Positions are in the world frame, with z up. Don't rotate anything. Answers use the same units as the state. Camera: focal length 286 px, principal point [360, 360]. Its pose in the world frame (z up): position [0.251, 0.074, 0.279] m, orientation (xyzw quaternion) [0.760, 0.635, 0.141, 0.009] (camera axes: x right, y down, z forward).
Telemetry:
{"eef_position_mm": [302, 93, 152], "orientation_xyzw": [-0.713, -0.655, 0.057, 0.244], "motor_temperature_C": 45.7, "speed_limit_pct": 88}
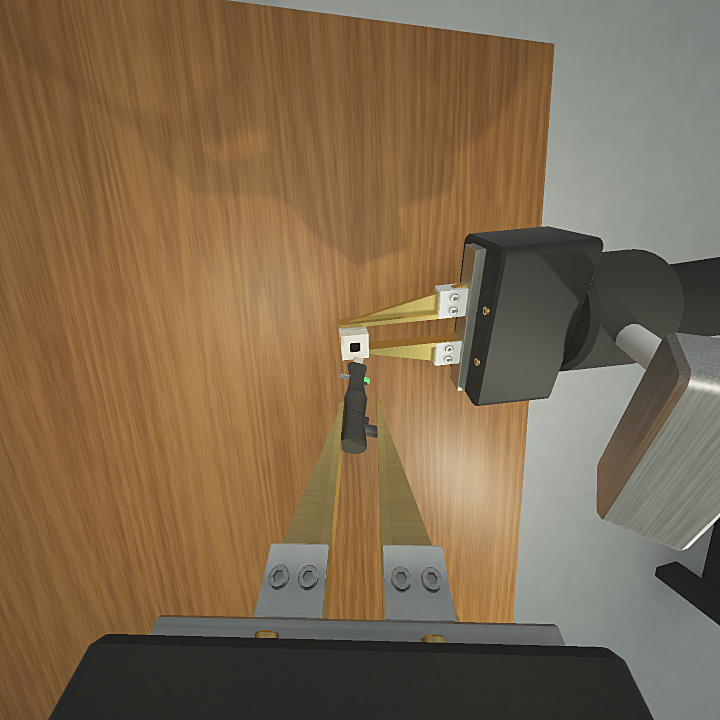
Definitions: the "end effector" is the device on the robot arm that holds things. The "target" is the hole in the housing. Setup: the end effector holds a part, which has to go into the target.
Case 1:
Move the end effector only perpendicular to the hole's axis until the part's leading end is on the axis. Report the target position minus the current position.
[-3, 0, 1]
